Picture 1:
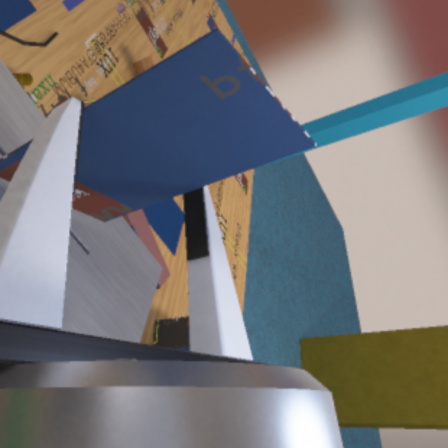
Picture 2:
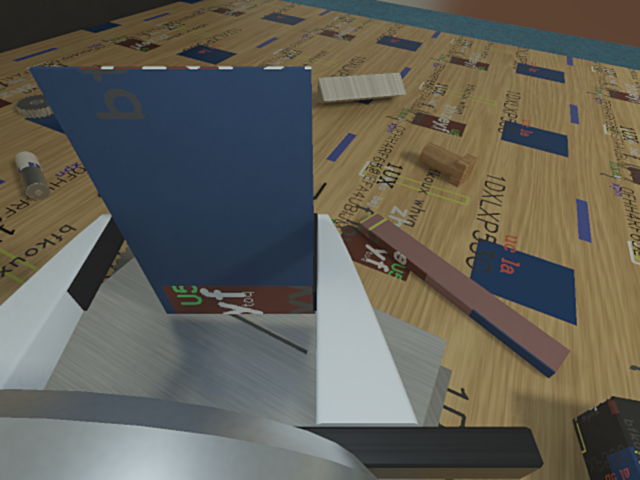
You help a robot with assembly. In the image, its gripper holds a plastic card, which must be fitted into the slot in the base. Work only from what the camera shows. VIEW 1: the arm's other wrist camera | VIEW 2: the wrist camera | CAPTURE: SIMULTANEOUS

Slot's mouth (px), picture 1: (44, 201)
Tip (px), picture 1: (51, 198)
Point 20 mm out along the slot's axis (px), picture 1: (84, 186)
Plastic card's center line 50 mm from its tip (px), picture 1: (159, 149)
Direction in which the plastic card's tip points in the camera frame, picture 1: [-0.76, 0.34, 0.55]
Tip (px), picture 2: (241, 313)
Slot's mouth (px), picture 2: (242, 318)
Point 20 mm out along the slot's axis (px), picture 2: (236, 286)
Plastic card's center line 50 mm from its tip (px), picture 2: (211, 209)
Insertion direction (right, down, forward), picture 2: [-0.06, 0.70, 0.72]
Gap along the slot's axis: 3.4 mm
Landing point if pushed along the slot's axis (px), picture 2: (242, 318)
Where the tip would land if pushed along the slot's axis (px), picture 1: (44, 201)
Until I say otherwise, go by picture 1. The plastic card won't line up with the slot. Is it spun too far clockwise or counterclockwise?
It's spun 27° too far counterclockwise.
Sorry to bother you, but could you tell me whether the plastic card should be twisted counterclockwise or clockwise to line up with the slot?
Clockwise
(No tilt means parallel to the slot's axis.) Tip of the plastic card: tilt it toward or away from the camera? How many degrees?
Toward, 3°
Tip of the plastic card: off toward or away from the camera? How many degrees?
Away, 3°
